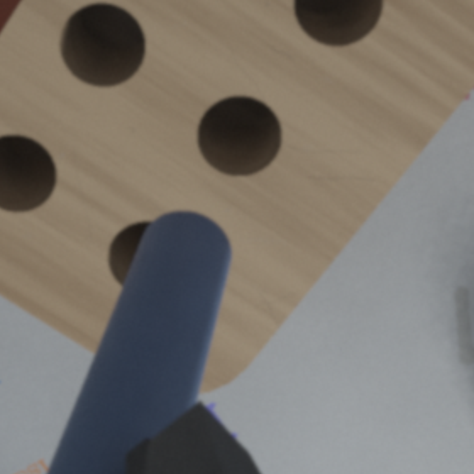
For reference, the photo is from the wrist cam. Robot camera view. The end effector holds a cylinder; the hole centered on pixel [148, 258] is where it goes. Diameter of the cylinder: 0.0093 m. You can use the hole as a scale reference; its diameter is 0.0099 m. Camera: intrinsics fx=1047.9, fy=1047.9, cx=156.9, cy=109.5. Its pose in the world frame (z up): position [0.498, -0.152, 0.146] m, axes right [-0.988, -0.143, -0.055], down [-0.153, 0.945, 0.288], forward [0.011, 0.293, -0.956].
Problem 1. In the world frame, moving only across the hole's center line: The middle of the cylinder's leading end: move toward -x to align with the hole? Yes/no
No
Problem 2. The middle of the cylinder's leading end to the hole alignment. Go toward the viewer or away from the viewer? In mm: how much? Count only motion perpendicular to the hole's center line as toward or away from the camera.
10.1 mm away
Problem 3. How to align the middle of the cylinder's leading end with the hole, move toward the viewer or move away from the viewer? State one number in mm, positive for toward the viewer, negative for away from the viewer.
-10.1
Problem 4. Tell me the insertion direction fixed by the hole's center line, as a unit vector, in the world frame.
[0.00, 0.00, -1.00]
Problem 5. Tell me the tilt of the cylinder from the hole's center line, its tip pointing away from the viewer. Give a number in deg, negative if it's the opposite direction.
-7
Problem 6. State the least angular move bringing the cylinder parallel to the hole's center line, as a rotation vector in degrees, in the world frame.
[8, -7, 0]
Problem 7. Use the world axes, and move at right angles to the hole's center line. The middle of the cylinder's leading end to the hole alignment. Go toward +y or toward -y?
+y
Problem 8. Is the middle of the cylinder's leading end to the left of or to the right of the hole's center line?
Right
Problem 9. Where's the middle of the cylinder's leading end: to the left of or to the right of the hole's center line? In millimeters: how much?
4.1 mm right
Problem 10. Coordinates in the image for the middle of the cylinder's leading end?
[186, 250]
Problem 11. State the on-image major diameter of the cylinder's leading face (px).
91
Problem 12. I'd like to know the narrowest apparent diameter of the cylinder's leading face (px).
77
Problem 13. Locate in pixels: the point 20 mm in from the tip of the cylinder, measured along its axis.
[146, 372]
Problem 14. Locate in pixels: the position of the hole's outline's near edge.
[152, 221]
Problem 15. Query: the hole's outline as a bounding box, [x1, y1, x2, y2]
[107, 221, 189, 295]
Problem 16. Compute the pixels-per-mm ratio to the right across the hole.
8.3
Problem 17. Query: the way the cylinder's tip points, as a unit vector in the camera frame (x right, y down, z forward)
[0.19, -0.39, 0.90]
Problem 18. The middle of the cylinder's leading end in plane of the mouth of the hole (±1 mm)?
No
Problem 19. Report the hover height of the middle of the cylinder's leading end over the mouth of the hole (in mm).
18.7
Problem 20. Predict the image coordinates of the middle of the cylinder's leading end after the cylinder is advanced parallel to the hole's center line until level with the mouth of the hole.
[191, 184]
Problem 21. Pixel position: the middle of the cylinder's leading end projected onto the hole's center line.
[137, 335]
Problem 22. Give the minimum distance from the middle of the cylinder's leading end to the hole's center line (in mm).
10.9
